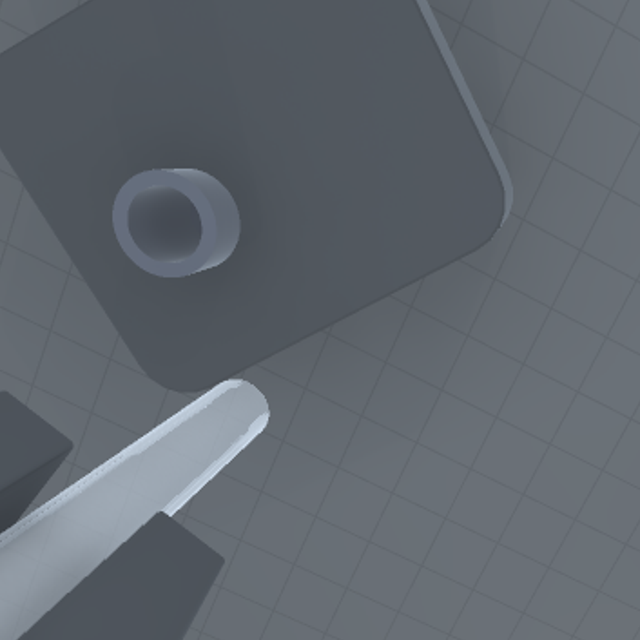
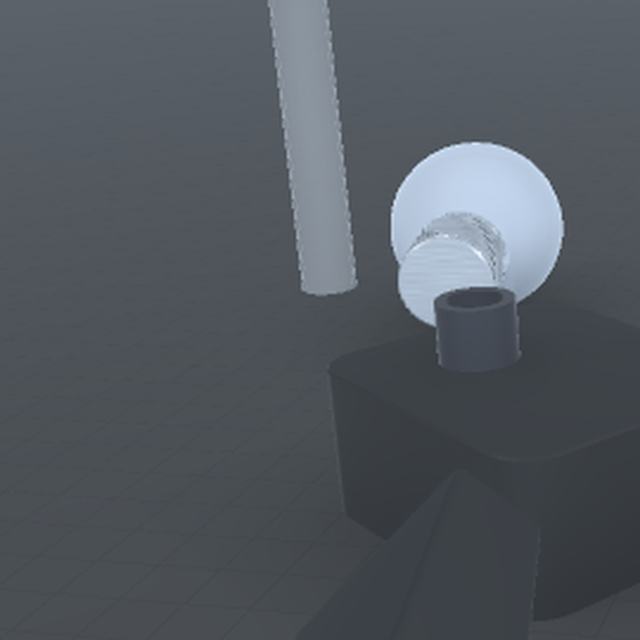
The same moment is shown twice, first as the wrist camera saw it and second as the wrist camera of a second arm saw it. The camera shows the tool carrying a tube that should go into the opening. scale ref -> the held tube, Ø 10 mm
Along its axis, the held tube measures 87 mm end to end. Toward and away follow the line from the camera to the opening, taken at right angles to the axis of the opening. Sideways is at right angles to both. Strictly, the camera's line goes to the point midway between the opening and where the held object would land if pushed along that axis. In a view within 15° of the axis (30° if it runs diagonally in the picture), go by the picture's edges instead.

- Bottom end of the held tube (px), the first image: [238, 409]
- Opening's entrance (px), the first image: [164, 224]
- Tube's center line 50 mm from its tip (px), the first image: [113, 510]
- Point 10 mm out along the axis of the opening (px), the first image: [140, 229]
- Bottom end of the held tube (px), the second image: [329, 286]
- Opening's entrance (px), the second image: [474, 298]
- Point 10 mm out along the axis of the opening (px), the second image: [471, 251]
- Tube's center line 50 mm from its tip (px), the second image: [300, 22]
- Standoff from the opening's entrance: 9.0 mm
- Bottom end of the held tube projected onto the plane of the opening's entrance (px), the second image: [334, 331]
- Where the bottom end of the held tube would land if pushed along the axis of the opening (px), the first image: [254, 397]

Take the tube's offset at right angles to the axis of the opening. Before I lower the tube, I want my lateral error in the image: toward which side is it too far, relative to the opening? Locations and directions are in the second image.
The left.

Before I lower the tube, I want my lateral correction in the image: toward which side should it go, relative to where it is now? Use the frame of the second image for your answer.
The right.

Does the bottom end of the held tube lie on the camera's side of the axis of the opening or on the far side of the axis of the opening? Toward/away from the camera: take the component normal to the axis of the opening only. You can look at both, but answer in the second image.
Camera's side

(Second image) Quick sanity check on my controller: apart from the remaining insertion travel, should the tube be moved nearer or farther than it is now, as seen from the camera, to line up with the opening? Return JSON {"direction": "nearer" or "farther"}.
{"direction": "farther"}
